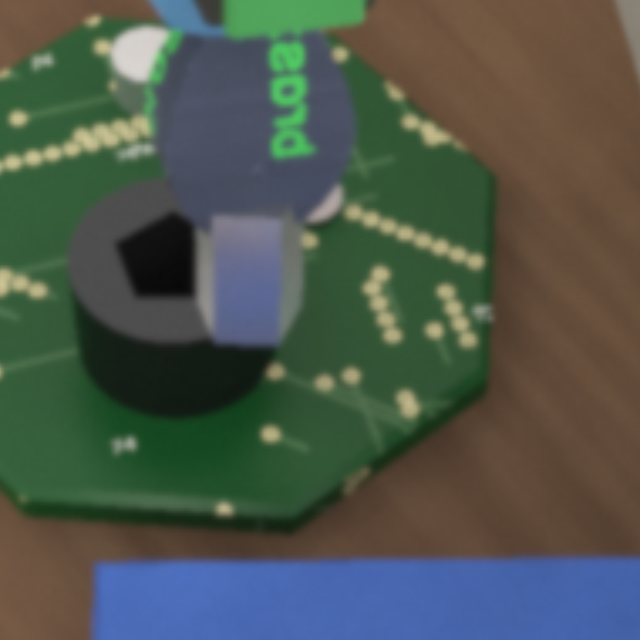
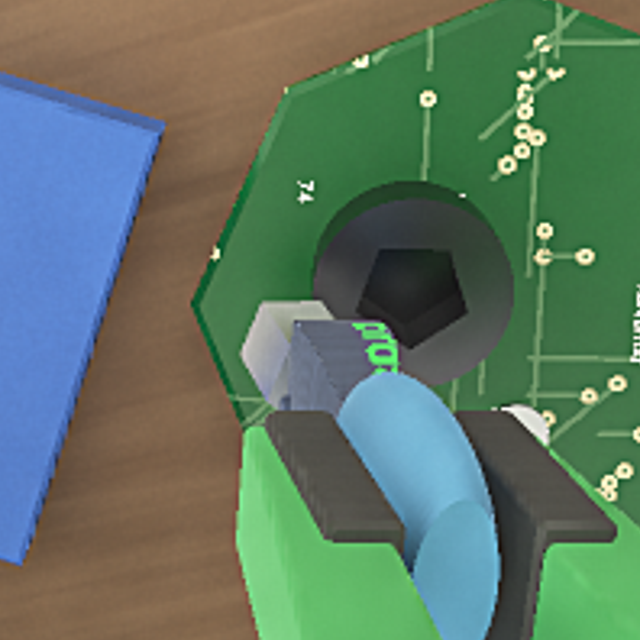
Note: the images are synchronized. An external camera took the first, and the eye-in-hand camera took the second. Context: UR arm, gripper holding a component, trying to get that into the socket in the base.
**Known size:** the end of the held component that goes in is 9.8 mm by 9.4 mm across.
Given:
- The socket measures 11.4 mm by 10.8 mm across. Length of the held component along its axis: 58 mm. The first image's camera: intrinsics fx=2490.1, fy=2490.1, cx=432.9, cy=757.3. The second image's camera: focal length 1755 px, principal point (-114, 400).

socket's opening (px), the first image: (172, 258)
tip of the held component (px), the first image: (248, 317)
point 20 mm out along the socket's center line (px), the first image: (163, 115)
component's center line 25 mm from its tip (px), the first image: (250, 86)
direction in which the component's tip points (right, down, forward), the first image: [-0.06, 0.67, 0.74]
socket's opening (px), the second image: (412, 295)
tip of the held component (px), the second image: (287, 338)
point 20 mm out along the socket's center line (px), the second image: (423, 340)
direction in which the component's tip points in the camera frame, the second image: [0.00, -0.36, 0.93]
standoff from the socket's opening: 4.7 mm
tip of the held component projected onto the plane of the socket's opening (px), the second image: (287, 327)
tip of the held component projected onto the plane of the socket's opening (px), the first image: (249, 348)
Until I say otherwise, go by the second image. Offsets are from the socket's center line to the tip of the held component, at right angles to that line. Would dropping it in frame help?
No
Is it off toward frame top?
No
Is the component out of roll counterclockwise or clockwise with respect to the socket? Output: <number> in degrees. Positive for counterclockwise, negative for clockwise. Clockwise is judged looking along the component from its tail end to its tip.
-2
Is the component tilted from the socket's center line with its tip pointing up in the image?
yes
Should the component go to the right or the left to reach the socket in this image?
The right
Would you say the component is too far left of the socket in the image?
Yes
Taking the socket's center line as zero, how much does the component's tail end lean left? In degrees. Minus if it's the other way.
-13
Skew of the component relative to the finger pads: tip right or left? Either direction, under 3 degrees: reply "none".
none
